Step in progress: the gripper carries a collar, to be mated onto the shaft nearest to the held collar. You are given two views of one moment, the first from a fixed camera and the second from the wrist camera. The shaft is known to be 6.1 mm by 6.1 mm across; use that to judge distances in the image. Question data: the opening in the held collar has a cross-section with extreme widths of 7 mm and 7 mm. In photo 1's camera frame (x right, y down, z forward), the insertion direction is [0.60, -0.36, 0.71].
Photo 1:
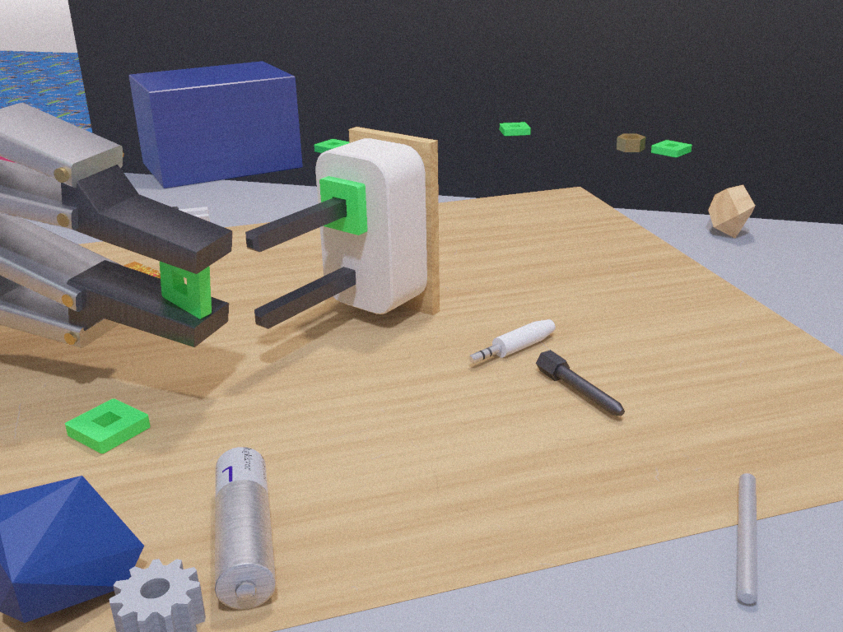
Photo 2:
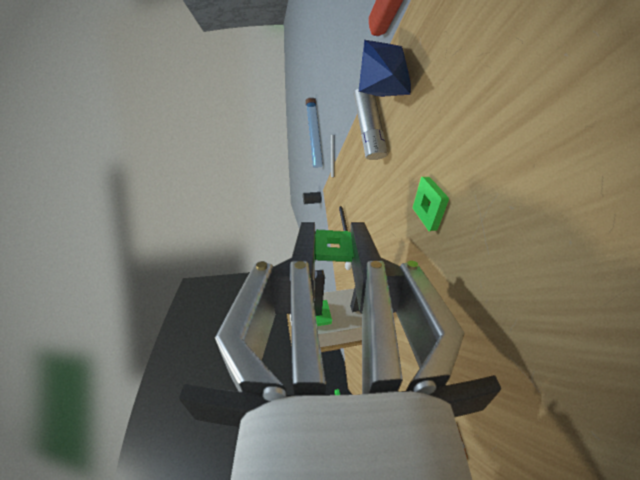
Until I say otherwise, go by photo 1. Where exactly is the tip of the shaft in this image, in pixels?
[249, 243]

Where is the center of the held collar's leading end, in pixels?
[191, 278]

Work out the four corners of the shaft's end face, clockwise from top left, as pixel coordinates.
[245, 237], [252, 239], [253, 248], [246, 246]

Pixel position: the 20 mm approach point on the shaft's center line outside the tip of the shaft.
[203, 262]

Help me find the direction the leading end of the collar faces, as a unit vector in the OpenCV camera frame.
[0.59, -0.40, 0.70]

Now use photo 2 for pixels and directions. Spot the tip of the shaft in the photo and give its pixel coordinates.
[319, 272]

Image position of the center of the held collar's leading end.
[332, 248]

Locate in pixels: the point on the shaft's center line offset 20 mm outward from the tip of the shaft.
[320, 248]

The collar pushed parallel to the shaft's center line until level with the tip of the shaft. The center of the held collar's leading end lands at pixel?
[329, 275]

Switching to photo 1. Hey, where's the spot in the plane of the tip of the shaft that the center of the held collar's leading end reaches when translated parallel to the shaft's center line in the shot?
[243, 256]

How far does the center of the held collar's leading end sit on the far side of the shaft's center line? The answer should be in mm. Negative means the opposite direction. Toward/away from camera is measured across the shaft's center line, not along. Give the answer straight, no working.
+5.8

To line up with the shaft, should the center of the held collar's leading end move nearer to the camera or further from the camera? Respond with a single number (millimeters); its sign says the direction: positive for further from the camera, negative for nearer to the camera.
-5.8

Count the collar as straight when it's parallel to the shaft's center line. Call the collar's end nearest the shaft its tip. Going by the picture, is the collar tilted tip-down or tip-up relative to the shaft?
tip-up

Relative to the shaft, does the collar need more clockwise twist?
No.

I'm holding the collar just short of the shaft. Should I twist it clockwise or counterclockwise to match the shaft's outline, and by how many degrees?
Counterclockwise, 11 degrees.

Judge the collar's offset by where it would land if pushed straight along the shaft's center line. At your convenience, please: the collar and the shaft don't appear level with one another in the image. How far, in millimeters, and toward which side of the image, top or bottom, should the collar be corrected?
Toward the top, 3.3 mm

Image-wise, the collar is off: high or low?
Low

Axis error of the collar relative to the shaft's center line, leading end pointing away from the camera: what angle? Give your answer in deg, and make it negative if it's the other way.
-1
